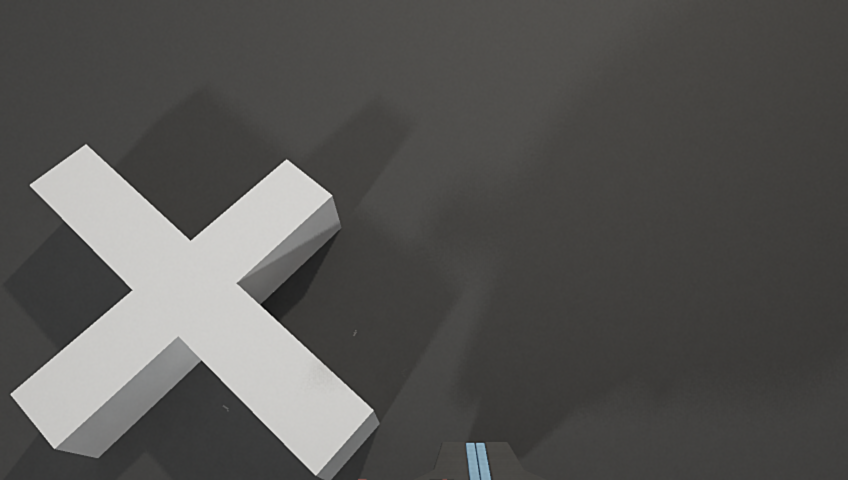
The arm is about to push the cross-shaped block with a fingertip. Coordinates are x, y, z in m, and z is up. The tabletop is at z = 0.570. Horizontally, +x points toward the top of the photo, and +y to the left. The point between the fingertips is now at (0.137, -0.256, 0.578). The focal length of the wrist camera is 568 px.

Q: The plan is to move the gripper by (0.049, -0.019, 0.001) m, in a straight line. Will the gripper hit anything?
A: No
